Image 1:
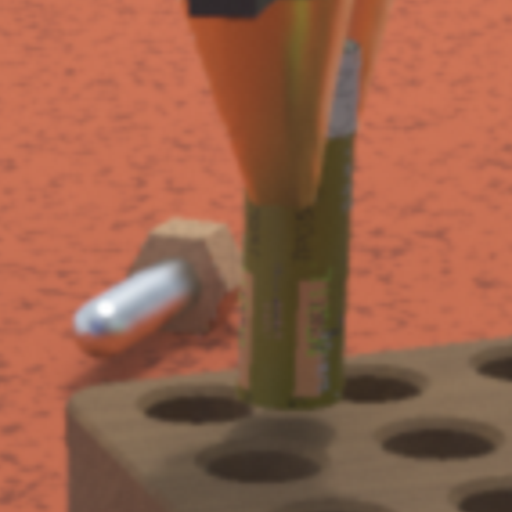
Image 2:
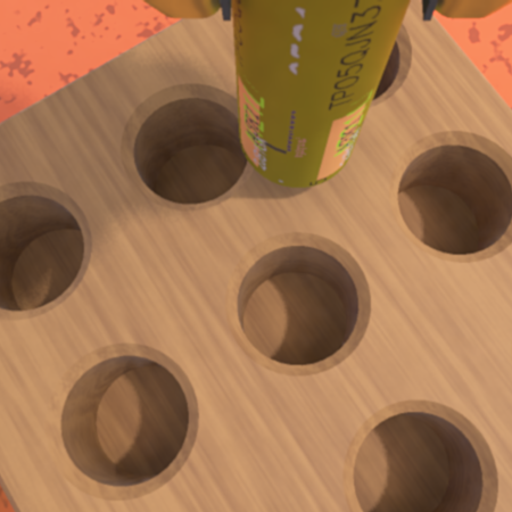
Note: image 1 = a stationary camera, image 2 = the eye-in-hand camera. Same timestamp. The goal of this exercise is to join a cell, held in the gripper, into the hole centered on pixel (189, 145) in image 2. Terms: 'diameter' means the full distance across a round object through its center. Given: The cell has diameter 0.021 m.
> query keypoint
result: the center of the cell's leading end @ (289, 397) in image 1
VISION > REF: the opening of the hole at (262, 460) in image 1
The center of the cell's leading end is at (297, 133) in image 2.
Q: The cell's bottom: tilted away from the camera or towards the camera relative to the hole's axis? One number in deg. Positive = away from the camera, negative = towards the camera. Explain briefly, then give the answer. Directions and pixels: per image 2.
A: Bottom at (297, 133)
30 mm back along its center line: (312, 38)
If it were straight, that would be at (303, 33)
The difference has a component of 6.2 px towards the camera
At about 6.62 px/mm, that's 6.2 / 6.62 = 0.9 mm
Its rear end leans asin(0.9 / 30) = 2° that way, so its bottom points away from the camera
=> 2

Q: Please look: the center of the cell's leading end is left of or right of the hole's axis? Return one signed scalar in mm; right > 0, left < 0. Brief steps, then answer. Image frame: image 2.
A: Bottom at (297, 133), hole at (189, 145)
Gap along the axis ≈ 6.3 mm
Pushed straight in, it lands at (296, 148)
Its miss has a component of 105.2 px right
Scale that way ≈ 5.23 px/mm
Offset = 105.2 / 5.23 = 20.1 mm
=> 20.1

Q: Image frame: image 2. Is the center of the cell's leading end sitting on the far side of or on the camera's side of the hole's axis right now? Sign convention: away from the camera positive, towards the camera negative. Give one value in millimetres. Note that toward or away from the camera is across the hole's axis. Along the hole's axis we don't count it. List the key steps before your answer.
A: Image 2: bottom at (297, 133), hole at (189, 145)
Image 1: bottom at (289, 397), hole at (262, 460)
Let g be the gap along the axis, d the offset away from image 2's camera, and s the offset to the right in image 2
s ≈ 20.1 mm
In image 2 it looks -3.5 mm out along the axis: 0.44 g + 0.88 d - 0.17 s = -3.5
In image 1 it looks 12.5 mm out along the axis: 0.94 g + 0.03 d + 0.33 s = 12.5
Solving: g = 6.3 mm, d = -3.3 mm
=> -3.3

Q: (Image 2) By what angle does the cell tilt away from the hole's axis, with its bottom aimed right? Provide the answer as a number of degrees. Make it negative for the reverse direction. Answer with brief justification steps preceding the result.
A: Bottom at (297, 133)
30 mm back along its center line: (312, 38)
If it were straight, that would be at (303, 33)
The difference has a component of 7.4 px right
At about 7.42 px/mm, that's 7.4 / 7.42 = 1.0 mm
Its rear end leans asin(1.0 / 30) = 2° that way, so its bottom points left
=> -2
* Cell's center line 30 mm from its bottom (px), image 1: (296, 248)
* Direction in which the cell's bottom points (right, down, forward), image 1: [-0.01, 0.93, 0.37]
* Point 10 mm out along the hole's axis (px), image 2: (181, 121)
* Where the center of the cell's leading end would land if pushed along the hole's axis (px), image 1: (289, 427)

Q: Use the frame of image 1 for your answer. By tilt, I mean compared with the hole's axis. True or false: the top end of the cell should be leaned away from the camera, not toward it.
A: False

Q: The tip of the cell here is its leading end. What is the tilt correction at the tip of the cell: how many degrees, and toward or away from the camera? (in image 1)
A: 2° away from the camera
